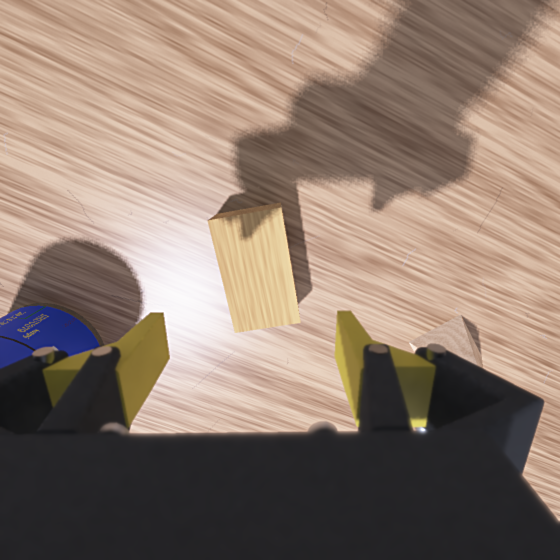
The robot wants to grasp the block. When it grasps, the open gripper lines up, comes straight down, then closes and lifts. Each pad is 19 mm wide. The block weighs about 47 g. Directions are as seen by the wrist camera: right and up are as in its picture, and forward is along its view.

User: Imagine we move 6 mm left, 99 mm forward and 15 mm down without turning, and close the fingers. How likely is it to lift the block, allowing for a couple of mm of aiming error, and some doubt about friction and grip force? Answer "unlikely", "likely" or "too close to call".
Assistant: unlikely

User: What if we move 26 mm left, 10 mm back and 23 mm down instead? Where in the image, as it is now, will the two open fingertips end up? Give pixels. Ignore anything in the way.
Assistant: (77, 410) and (261, 408)

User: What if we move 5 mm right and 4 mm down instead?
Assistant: (182, 346) and (350, 345)
